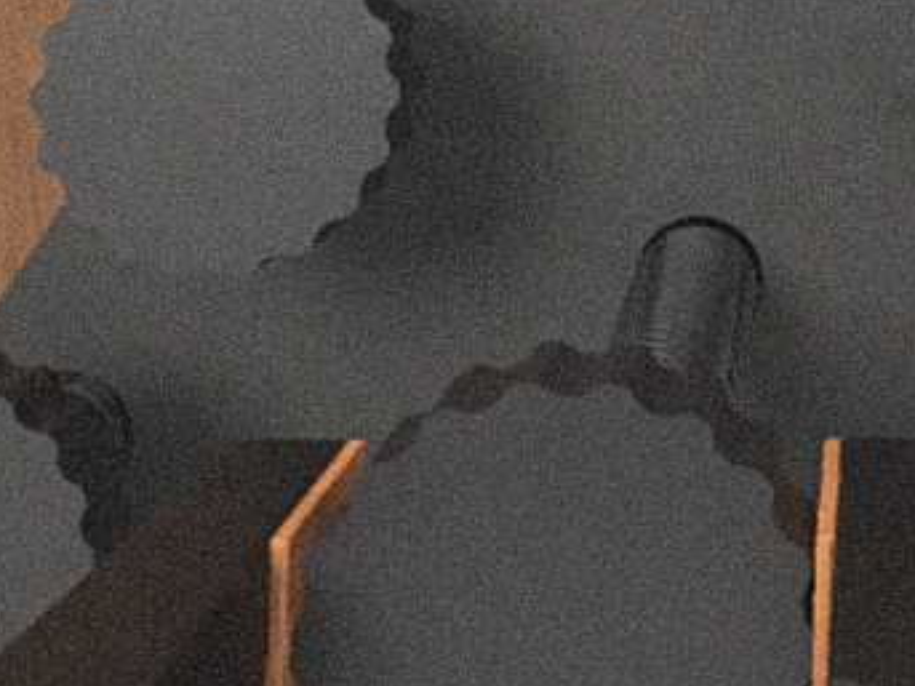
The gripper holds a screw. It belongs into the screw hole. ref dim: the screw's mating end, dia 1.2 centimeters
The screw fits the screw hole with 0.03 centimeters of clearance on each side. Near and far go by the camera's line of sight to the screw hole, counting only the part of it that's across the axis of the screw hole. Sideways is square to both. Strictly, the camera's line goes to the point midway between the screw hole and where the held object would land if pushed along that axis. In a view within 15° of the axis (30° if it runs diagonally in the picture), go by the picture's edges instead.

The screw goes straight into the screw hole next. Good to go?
Yes. It's lined up and straight, so slide it straight in.
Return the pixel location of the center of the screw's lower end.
(695, 286)
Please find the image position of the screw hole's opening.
(697, 282)
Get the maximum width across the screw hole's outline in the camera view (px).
135 px
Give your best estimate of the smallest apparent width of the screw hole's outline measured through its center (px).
130 px
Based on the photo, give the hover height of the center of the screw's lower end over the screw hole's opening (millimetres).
1.1 mm
